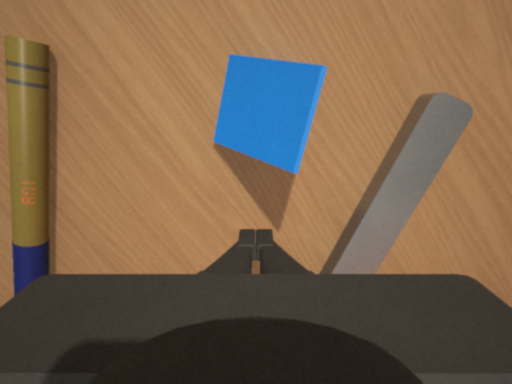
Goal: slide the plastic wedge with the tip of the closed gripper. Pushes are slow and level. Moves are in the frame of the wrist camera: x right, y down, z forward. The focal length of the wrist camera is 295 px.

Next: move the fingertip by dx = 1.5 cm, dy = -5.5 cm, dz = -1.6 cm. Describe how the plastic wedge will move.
It slides, and turns counterclockwise by about 20° (seen from above).

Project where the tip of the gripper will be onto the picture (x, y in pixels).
(288, 125)

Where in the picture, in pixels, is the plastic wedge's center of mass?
(272, 112)

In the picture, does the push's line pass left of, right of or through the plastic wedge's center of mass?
Right of it

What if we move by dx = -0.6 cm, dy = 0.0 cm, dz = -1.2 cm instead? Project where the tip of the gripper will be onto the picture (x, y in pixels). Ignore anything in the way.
(243, 239)

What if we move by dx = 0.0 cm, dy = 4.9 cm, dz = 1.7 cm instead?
(255, 316)
